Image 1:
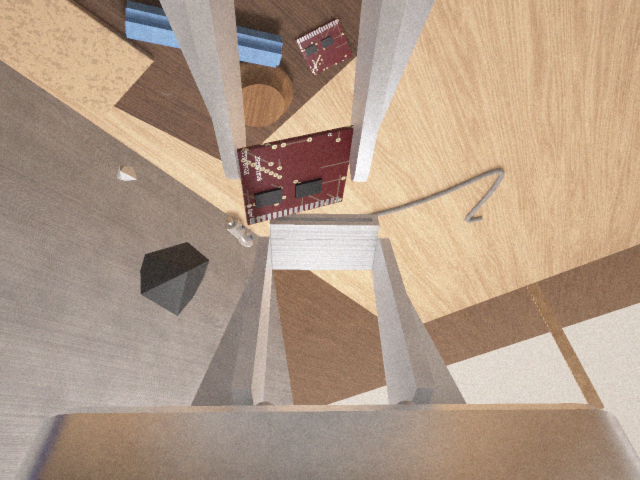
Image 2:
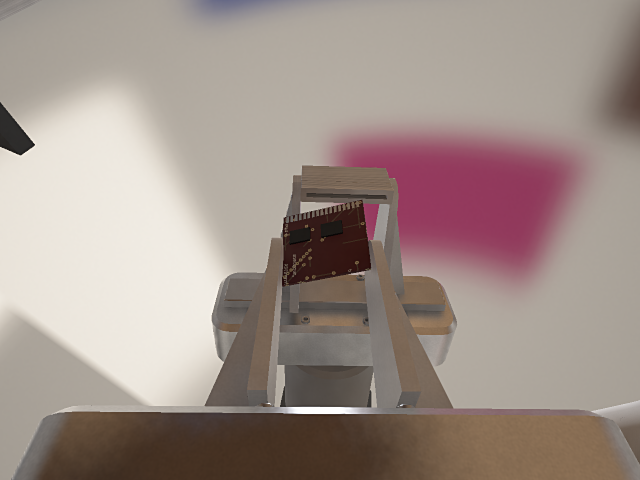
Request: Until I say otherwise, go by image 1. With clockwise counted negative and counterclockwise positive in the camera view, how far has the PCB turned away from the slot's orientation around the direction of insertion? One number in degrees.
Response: +20°
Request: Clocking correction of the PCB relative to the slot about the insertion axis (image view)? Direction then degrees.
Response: CW 20 deg
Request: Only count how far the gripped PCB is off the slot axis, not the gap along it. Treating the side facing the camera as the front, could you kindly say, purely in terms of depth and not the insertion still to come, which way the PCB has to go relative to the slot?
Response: Toward the back
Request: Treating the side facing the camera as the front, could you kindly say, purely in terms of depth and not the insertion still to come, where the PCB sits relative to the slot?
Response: In front of it
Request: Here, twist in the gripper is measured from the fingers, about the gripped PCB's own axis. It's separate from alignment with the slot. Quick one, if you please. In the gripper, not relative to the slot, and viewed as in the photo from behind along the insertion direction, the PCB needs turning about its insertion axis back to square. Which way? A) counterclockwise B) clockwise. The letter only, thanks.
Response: B
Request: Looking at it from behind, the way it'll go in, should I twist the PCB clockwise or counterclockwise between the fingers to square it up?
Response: clockwise
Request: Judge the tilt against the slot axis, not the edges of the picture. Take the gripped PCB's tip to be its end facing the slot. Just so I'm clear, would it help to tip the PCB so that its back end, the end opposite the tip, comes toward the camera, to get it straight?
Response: No
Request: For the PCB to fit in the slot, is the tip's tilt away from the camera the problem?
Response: Yes
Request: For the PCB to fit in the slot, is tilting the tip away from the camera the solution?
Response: No
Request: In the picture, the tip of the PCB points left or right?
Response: left
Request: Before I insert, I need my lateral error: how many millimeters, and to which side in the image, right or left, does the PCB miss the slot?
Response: 11.0 mm, left
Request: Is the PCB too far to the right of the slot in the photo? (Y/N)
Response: N
